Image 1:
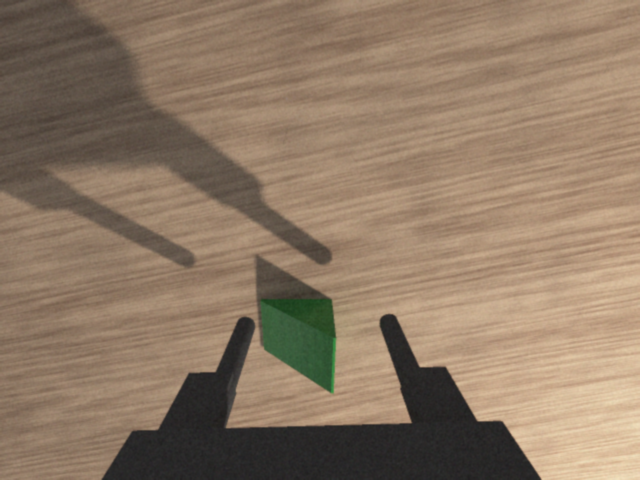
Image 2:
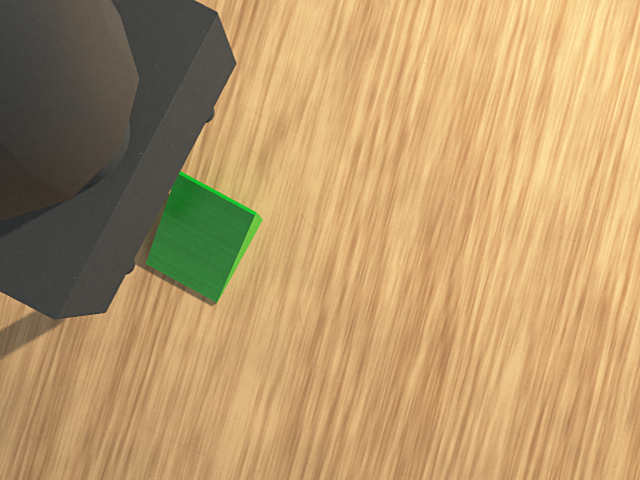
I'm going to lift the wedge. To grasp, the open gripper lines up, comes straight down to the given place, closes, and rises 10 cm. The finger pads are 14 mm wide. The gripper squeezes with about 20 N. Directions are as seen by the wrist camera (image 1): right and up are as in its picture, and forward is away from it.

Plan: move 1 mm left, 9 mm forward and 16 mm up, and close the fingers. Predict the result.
The fingers miss it, and close on air.
